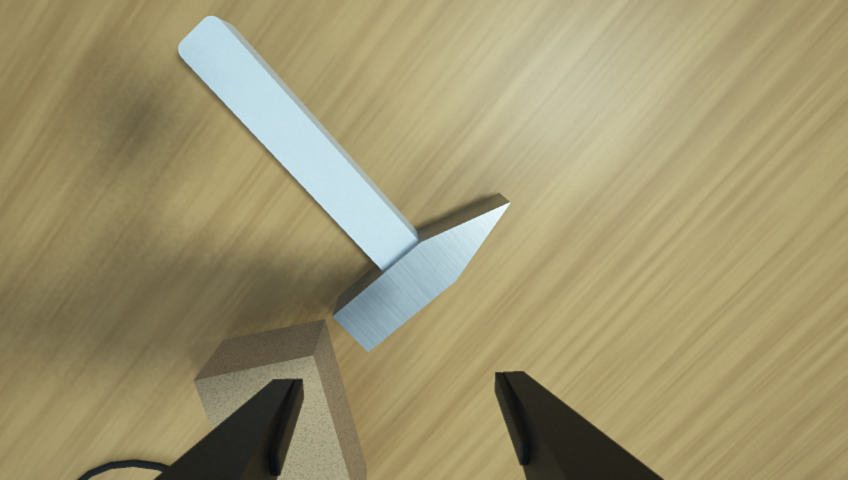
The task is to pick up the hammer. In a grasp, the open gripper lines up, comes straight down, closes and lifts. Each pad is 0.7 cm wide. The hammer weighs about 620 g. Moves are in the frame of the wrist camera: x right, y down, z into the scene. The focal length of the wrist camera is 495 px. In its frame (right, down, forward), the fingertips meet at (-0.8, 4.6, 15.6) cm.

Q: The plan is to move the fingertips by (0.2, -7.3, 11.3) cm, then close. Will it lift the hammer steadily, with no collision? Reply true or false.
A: false
